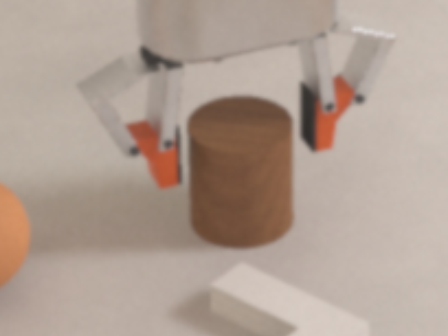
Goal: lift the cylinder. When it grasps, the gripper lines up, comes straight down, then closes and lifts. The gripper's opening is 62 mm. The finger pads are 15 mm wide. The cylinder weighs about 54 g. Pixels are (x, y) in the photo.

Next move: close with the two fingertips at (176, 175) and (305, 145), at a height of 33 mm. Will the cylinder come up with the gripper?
Yes
